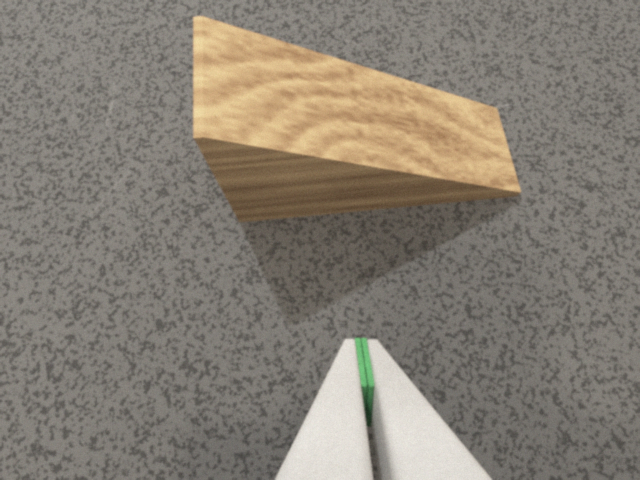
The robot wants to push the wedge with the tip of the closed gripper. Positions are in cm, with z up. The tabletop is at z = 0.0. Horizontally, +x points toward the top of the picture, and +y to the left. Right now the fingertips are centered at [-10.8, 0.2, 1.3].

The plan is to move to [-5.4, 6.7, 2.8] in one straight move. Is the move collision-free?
Yes.
